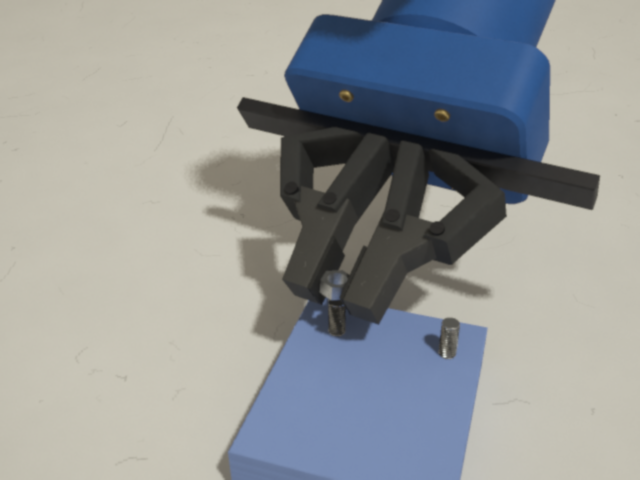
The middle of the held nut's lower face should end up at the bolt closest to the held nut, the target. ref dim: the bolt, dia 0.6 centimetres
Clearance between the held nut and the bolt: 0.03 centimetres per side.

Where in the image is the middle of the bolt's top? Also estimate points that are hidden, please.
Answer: (336,300)
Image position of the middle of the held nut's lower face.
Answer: (336,291)
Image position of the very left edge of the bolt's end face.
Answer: (328,300)
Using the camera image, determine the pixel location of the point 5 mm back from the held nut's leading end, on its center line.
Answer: (337,279)
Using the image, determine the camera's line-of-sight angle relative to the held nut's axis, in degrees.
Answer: 55°
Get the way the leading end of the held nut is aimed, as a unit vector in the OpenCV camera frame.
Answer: [-0.06, 0.86, 0.51]
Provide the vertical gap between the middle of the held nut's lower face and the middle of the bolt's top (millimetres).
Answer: 5.9 mm
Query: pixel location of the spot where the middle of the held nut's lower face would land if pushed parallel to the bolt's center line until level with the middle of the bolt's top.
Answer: (336,305)
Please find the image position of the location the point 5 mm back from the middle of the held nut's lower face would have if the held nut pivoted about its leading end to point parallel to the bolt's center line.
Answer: (336,279)
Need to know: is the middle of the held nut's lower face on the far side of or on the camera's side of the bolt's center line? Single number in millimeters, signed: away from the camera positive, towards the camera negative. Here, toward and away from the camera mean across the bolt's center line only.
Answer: -2.6
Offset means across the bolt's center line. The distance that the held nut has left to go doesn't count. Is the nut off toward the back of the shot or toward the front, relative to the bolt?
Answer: Toward the front
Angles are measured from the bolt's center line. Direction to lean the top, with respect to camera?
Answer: Toward the camera.
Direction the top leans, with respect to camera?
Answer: Away from the camera.
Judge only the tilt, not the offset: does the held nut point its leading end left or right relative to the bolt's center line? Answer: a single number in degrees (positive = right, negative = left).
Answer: -4
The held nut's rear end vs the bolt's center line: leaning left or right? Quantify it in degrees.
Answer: right, 4°
